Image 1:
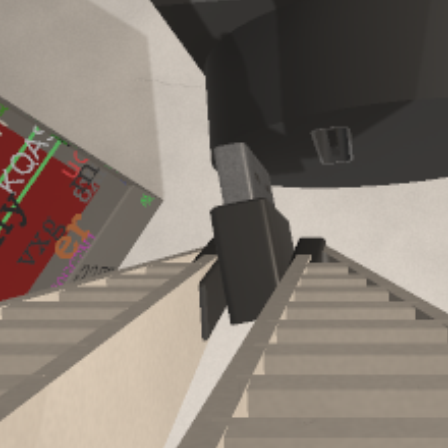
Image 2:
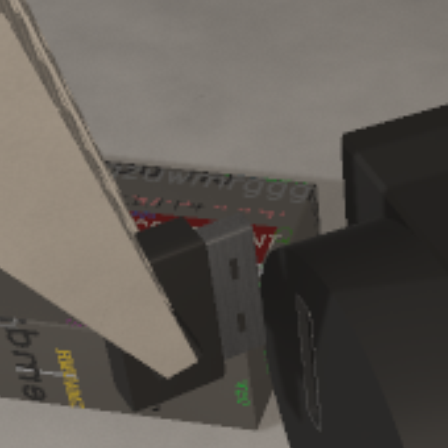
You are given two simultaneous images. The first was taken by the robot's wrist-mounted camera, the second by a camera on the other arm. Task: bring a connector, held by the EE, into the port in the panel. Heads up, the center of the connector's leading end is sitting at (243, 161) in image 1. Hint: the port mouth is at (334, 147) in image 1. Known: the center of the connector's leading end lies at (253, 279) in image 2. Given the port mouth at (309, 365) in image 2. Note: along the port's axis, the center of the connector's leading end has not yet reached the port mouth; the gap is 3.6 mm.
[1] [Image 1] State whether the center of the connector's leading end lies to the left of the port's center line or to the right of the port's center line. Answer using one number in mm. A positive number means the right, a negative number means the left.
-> -18
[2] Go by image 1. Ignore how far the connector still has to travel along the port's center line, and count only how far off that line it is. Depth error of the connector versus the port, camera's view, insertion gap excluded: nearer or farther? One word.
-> nearer
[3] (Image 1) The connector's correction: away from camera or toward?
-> Away from the camera.
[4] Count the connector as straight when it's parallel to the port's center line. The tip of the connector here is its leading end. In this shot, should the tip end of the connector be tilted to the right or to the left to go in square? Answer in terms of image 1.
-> It should be tilted to the right.
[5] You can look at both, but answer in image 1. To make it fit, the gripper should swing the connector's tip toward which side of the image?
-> Right
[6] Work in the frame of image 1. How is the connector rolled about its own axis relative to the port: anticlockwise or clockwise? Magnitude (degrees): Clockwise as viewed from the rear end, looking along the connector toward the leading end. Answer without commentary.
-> 0°
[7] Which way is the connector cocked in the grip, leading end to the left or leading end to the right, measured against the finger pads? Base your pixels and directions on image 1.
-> left
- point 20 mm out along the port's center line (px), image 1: (342, 242)
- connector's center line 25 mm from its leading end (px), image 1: (267, 289)
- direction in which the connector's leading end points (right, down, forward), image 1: [-0.20, -0.97, 0.11]
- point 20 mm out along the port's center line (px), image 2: (212, 397)
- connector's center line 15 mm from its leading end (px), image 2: (184, 306)
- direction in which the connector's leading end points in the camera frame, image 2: [0.84, -0.40, 0.37]
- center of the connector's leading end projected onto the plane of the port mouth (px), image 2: (270, 274)
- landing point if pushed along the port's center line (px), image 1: (242, 143)
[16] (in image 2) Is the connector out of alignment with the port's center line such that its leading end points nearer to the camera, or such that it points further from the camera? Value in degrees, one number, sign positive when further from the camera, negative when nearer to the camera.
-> +5
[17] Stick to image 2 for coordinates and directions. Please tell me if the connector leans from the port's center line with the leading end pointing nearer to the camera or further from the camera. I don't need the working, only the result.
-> further
